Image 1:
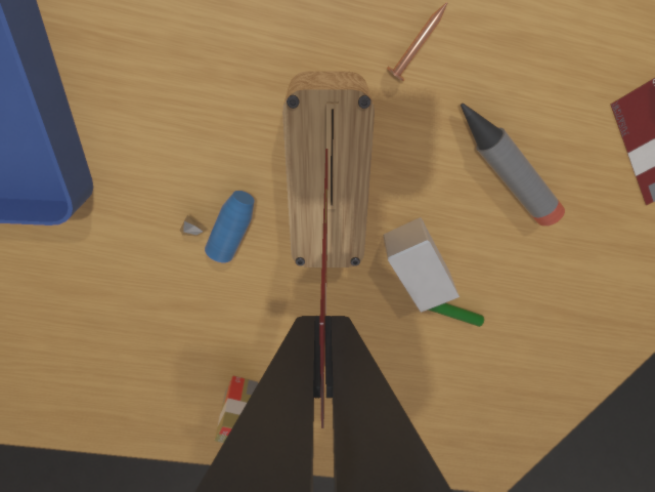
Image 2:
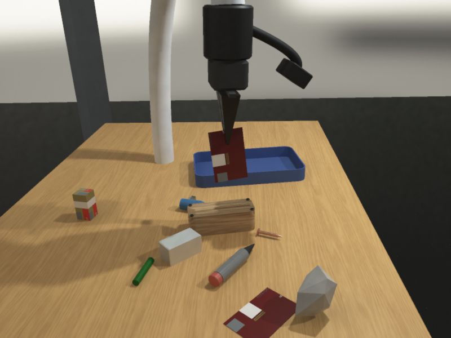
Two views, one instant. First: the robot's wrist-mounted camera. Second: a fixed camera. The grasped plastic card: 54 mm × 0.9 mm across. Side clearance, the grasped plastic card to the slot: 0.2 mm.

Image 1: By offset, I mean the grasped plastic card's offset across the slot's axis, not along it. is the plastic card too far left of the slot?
yes
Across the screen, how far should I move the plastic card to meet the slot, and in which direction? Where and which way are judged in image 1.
3 mm to the right
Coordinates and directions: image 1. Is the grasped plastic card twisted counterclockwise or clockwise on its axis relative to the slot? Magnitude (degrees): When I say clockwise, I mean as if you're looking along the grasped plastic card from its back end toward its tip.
0.0 degrees
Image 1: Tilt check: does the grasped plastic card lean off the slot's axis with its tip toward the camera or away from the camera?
Toward
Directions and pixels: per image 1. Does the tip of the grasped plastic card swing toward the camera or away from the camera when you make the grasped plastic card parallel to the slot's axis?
Away
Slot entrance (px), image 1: (331, 160)
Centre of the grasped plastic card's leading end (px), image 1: (326, 204)
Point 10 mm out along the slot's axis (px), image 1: (332, 169)
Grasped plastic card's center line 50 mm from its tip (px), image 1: (324, 288)
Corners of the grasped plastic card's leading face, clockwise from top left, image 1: (325, 151), (327, 151), (327, 248), (325, 248)
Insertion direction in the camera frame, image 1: [0.00, -0.59, 0.81]
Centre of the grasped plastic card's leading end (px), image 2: (231, 180)
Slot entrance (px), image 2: (232, 205)
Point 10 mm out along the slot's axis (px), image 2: (232, 199)
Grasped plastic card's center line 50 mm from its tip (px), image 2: (227, 151)
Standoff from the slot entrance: 45 mm
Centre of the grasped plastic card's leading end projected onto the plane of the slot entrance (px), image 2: (232, 204)
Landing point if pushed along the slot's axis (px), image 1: (326, 161)
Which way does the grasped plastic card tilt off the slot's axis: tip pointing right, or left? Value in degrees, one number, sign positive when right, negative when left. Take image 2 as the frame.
5.3
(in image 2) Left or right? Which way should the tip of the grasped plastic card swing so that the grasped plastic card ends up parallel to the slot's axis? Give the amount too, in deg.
Left, 5.3 degrees
